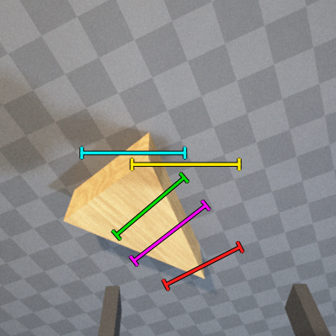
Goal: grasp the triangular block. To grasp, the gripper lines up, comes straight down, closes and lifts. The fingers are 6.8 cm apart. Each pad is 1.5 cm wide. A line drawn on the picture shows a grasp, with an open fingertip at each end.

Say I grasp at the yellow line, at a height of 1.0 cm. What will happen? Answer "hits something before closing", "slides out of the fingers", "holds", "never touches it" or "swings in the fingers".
hits something before closing
